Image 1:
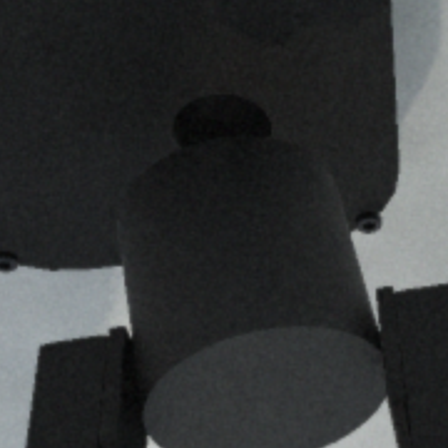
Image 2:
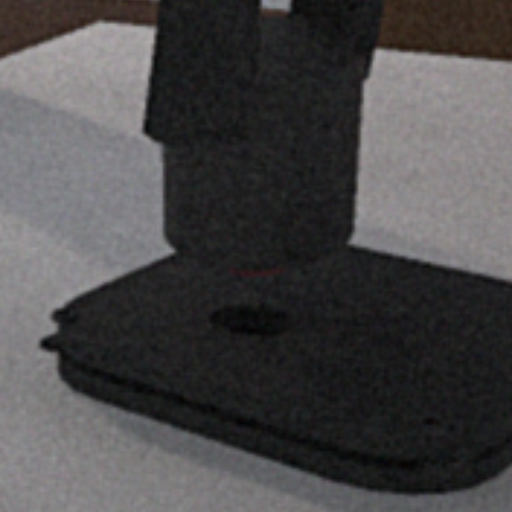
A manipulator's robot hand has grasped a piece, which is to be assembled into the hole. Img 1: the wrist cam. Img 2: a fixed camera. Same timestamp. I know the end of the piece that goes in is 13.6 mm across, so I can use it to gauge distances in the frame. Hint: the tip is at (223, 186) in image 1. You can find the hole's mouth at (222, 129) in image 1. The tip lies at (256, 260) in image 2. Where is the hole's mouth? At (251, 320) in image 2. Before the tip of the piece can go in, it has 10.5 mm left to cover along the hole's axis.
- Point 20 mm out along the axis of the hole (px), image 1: (225, 240)
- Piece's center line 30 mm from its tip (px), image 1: (261, 363)
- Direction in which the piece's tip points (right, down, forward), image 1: [-0.23, -0.79, 0.56]
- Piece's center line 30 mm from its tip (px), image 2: (261, 85)
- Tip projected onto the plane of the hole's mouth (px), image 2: (251, 320)
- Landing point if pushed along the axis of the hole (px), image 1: (222, 130)
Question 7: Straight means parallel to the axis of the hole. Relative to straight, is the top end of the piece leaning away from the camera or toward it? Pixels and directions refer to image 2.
It leans 8 degrees toward the camera.
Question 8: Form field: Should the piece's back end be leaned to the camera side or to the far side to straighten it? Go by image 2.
The back end should be leaned 8° to the far side.
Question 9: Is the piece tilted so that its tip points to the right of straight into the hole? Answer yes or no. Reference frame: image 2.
yes
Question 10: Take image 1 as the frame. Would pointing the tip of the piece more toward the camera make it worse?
No
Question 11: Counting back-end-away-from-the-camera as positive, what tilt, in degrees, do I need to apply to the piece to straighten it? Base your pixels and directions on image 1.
3 degrees
